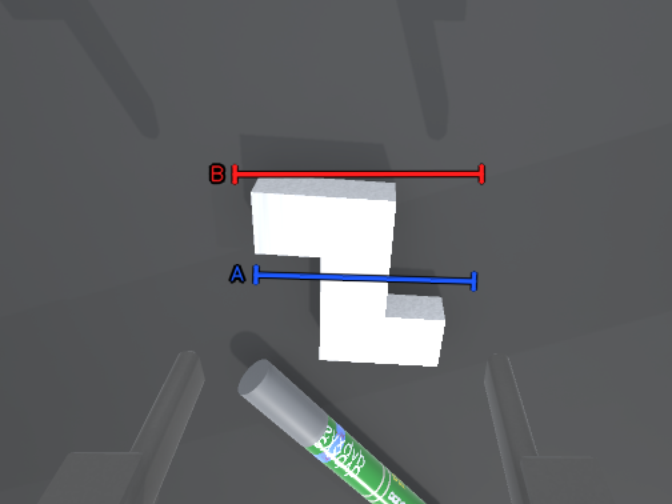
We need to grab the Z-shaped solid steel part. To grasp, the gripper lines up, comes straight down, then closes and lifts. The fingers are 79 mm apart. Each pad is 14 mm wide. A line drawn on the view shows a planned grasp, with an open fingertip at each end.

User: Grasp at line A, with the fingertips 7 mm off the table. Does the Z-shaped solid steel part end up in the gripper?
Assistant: Yes
